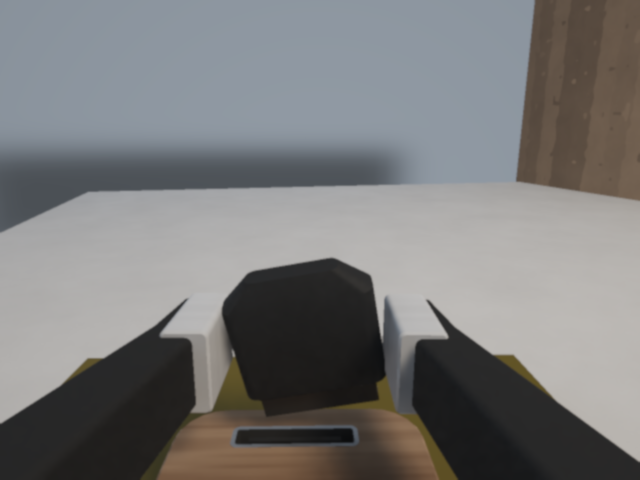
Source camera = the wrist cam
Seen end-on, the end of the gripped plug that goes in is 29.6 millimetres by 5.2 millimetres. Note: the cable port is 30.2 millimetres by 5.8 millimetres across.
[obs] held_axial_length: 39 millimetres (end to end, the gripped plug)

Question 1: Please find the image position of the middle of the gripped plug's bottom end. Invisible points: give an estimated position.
(322, 401)
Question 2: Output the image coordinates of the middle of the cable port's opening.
(295, 436)
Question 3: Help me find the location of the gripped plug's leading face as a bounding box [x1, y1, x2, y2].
[265, 386, 379, 417]
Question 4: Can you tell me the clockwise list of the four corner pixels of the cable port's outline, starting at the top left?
(237, 429), (352, 428), (354, 443), (234, 444)
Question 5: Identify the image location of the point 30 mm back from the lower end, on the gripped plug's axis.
(299, 305)
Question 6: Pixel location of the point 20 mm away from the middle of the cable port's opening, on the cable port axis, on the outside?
(294, 365)
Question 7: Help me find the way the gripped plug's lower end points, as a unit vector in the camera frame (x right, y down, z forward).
[0.18, 0.90, 0.40]
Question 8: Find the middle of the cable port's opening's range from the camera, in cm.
12.5 cm
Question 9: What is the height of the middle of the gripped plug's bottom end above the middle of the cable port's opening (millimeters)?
7 mm
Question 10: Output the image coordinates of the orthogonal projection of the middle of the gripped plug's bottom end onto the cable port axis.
(294, 410)
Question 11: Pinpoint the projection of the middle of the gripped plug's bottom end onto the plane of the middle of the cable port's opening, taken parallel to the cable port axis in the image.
(322, 426)
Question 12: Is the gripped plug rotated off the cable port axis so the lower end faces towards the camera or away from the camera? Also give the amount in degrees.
away, 10 degrees
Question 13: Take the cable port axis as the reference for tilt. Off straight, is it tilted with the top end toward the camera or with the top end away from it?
Top toward
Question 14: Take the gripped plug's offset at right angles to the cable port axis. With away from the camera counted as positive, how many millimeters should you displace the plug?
-4 mm
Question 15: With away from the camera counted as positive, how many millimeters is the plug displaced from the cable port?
4 mm
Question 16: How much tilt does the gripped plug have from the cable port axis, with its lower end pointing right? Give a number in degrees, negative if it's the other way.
11
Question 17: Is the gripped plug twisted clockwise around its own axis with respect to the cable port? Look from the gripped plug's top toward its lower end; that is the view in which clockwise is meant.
yes
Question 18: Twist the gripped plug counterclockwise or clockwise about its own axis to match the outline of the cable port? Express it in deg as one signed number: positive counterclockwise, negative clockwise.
2
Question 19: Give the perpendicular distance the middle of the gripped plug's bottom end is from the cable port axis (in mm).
8 mm
